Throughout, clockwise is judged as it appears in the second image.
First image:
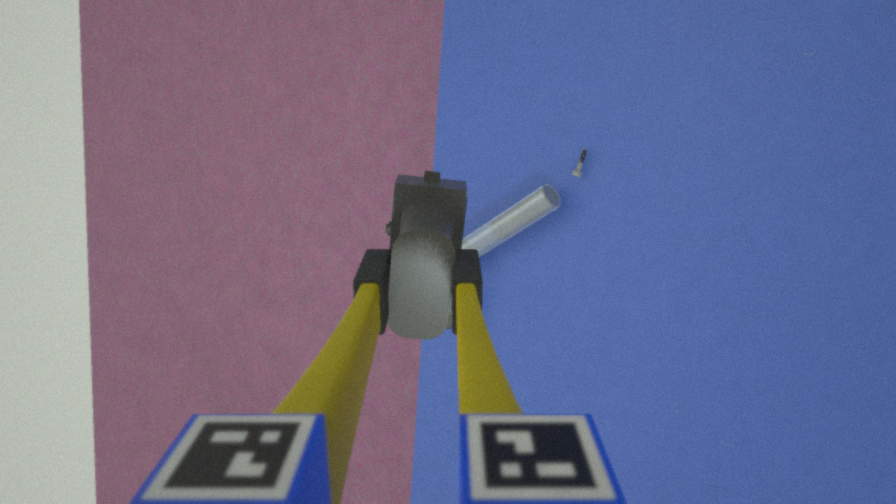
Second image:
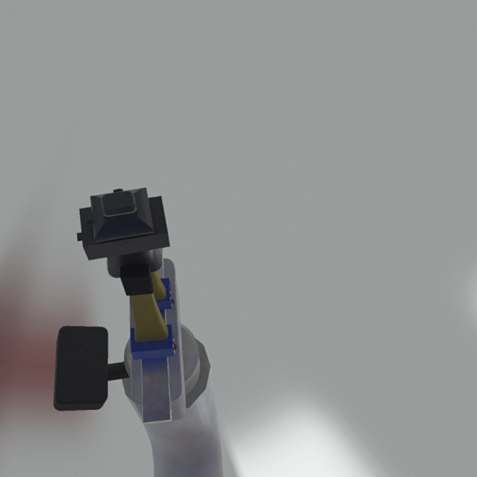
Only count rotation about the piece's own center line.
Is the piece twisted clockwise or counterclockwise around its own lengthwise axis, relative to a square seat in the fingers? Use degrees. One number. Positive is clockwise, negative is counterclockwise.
-6
